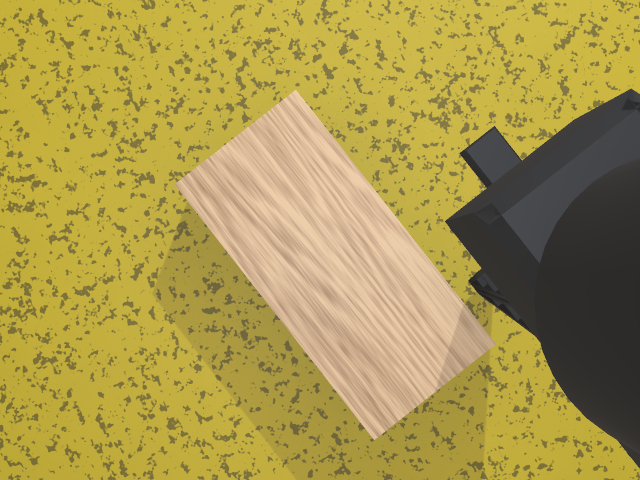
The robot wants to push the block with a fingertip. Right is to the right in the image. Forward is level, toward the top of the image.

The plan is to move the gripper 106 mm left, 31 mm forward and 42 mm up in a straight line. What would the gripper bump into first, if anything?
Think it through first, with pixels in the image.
Path of the gripper's tip: (485, 277) to (213, 194)
Height above the table: 9 mm to 51 mm
After 18 mm, a finger hits the block at (442, 277).
Answer: The block
